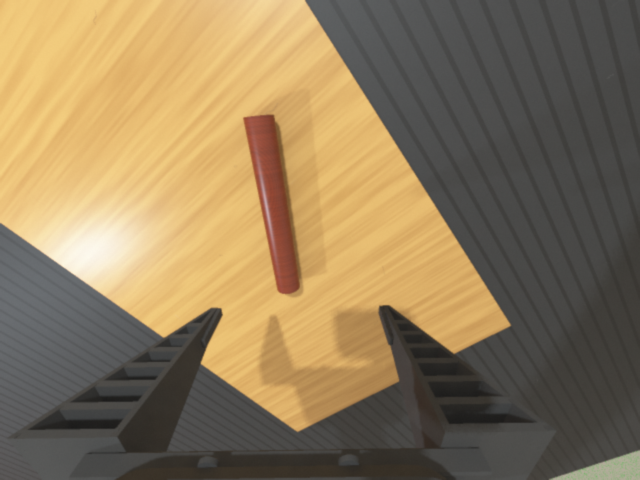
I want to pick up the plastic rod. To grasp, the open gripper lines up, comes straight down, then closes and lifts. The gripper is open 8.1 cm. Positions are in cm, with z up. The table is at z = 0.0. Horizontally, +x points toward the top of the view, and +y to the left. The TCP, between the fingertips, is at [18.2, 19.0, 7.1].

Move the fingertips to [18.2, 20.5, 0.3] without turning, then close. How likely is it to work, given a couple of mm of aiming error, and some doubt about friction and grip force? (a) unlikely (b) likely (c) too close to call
b

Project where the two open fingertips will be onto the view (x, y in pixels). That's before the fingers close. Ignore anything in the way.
[234, 250] and [340, 249]

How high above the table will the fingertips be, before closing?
0.3 cm
